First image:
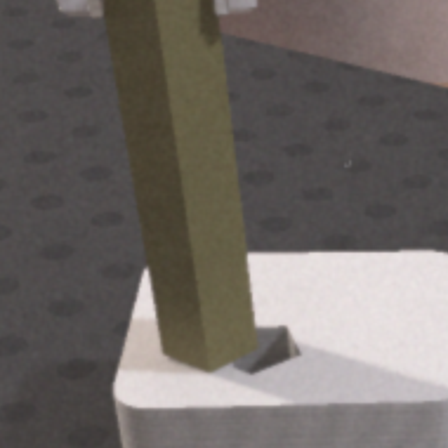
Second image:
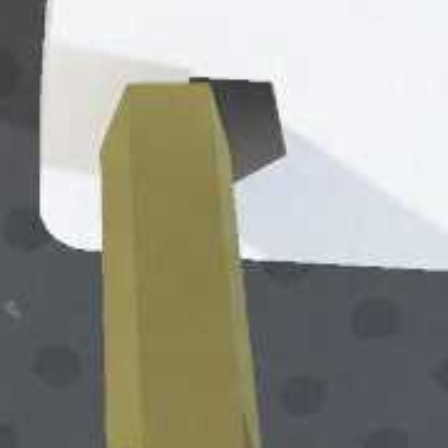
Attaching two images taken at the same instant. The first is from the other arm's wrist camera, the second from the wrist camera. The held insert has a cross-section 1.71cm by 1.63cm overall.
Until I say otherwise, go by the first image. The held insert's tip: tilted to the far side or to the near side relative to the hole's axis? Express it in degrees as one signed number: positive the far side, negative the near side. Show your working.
Tip at [210, 341]
50 mm back along its center line: [177, 109]
If it were straight, that would be at [180, 89]
The difference has a component of 17.1 px to the near side
At about 2.51 px/mm, that's 17.1 / 2.51 = 6.8 mm
Its rear end leans asin(6.8 / 50) = 8° that way, so its tip points to the far side
Final answer: 8
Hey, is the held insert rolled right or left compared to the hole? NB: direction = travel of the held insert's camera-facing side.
Right
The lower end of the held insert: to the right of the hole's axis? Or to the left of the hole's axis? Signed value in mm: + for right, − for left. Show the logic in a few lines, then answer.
Tip at [210, 341], hole at [255, 347]
Gap along the axis ≈ 1.4 mm
Pushed straight in, it lands at [211, 347]
Its miss has a component of 43.2 px left
Scale that way ≈ 5.55 px/mm
Offset = 43.2 / 5.55 = 7.8 mm
Final answer: -7.8
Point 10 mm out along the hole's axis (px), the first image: [250, 301]
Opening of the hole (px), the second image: [224, 131]
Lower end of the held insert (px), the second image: [165, 131]
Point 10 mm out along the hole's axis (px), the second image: [230, 167]
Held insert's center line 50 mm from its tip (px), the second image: [182, 387]
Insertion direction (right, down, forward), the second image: [0.00, -0.63, 0.78]
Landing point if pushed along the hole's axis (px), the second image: [165, 126]
